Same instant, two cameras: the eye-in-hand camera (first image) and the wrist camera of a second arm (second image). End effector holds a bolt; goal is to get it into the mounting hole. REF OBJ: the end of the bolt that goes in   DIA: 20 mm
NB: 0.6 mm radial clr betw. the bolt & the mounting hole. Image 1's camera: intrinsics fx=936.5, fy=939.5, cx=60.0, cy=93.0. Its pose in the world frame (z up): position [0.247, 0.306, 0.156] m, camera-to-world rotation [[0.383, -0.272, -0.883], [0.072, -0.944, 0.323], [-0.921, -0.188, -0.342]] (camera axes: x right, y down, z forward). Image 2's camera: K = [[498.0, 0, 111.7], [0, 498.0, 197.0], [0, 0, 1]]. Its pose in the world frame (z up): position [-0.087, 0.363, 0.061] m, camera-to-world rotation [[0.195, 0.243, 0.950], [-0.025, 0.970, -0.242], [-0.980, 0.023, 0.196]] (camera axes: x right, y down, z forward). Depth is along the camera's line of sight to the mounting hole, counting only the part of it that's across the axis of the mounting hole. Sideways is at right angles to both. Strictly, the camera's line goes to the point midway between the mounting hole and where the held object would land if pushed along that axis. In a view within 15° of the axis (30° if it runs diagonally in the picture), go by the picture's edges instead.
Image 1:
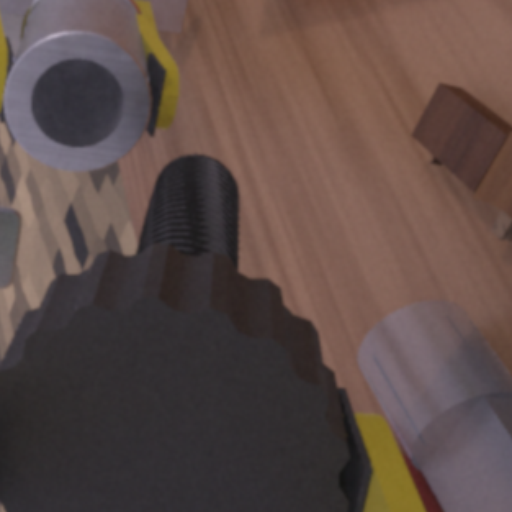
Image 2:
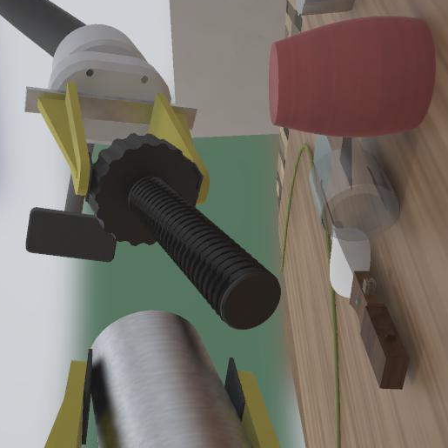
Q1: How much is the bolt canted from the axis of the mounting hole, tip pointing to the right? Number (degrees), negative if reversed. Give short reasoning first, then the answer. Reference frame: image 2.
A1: Tip at (252, 302)
50 mm back along its center line: (180, 228)
If it were straight, that would be at (198, 225)
The difference has a component of 18.4 px to the left
At about 2.68 px/mm, that's 18.4 / 2.68 = 6.9 mm
Its back end leans asin(6.9 / 50) = 8° that way, so its tip points to the right
Final answer: 8

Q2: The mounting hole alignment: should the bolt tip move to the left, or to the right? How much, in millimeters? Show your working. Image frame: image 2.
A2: Tip at (252, 302), mounting hole at (145, 358)
Gap along the axis ≈ 1.5 mm
Pushed straight in, it lands at (254, 305)
Its miss has a component of 121.3 px to the right
Scale that way ≈ 3.54 px/mm
Offset = 121.3 / 3.54 = 34.3 mm
Final answer: Left, 34.3 mm

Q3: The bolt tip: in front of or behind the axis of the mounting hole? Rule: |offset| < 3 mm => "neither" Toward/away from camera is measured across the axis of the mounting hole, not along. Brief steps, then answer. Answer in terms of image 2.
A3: Image 2: tip at (252, 302), mounting hole at (145, 358)
Image 1: tip at (196, 192), mounting hole at (77, 103)
Let g be the gap along the axis, d the offset away from image 2's camera, and s the offset to the right in image 2
s ≈ 34.3 mm
In image 2 it looks 5.6 mm out along the axis: 0.68 g - 0.73 d + 0.13 s = 5.6
In image 1 it looks 29.1 mm across the axis (right is positive): 0.51 d + 0.86 s = 29.1
Solving: g = 0.8 mm, d = -0.8 mm
Final answer: neither
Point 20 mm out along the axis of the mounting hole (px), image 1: (74, 133)
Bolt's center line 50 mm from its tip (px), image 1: (182, 292)
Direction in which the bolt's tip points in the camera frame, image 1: [0.19, -0.25, 0.95]
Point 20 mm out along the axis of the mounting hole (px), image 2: (132, 316)
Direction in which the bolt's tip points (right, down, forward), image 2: [0.29, 0.36, -0.89]
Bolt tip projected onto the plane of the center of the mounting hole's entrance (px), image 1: (195, 190)
